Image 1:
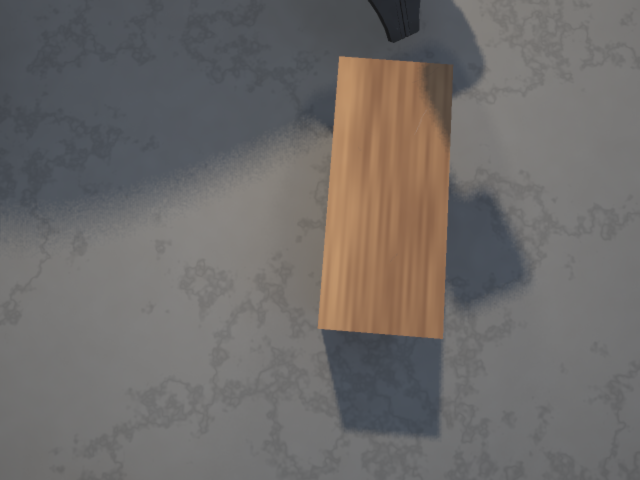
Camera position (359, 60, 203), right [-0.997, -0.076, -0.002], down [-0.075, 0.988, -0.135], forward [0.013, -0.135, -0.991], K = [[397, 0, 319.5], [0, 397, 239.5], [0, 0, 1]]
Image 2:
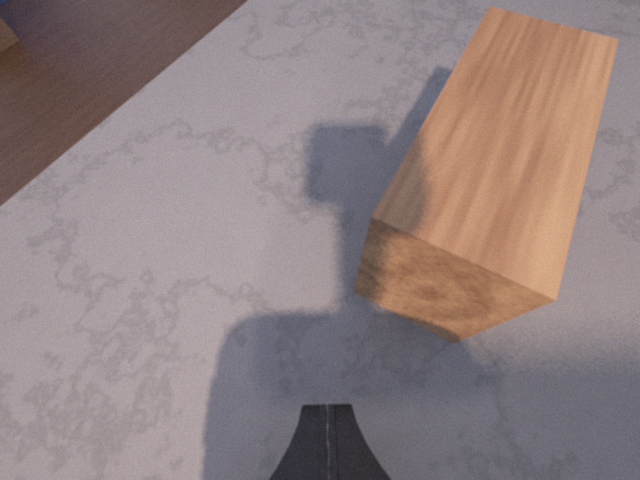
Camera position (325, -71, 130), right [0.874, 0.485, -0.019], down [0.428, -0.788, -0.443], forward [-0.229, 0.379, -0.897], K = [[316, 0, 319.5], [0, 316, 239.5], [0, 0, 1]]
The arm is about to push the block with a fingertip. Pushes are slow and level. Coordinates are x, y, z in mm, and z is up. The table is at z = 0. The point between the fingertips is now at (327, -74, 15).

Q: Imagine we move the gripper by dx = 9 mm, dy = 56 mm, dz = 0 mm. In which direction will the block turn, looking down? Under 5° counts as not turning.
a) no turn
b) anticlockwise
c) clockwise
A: a

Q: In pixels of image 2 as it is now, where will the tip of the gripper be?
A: (419, 275)

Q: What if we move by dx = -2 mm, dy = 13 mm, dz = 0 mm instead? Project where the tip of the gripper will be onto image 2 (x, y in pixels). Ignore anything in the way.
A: (340, 366)
